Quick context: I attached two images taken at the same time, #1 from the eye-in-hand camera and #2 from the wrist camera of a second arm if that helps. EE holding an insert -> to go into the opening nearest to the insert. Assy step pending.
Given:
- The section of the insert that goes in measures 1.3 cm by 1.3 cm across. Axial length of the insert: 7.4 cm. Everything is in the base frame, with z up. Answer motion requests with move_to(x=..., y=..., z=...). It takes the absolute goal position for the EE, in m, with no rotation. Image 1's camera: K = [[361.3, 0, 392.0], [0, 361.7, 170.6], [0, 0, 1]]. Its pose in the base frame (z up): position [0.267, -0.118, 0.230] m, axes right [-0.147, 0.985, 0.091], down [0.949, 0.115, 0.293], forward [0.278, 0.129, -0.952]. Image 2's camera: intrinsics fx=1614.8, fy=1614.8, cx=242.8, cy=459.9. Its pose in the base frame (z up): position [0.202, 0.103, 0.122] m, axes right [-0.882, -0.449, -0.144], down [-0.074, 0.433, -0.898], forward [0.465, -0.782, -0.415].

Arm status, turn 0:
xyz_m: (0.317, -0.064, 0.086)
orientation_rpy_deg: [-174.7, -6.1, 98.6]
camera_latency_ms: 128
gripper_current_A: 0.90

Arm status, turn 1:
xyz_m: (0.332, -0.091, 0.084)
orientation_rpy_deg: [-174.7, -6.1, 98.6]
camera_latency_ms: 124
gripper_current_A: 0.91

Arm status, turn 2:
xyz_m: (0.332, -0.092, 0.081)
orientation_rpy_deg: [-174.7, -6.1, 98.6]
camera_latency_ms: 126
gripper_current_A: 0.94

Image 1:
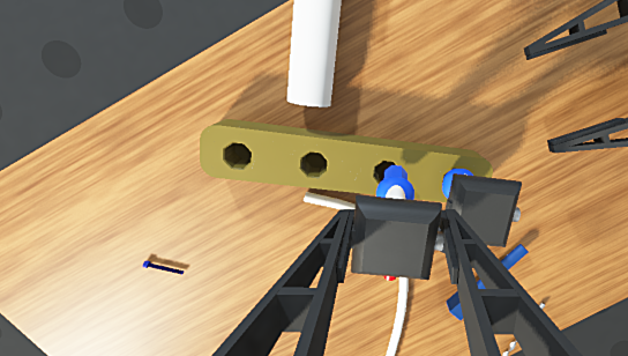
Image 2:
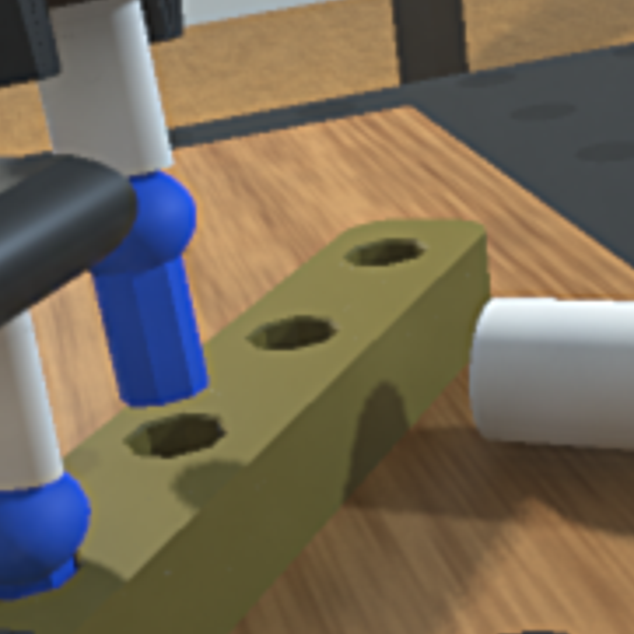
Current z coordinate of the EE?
0.081 m
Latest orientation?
[-174.7, -6.1, 98.6]
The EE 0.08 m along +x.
move_to(x=0.412, y=-0.092, z=0.081)
